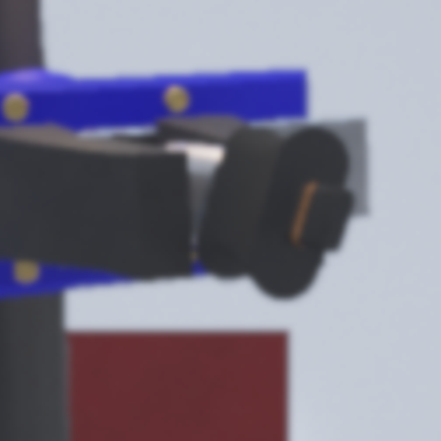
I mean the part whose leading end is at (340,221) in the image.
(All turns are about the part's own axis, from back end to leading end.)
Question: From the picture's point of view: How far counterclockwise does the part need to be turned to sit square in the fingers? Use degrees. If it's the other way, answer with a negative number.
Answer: +20
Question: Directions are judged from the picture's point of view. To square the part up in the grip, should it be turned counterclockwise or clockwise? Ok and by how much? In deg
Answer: 20° counterclockwise
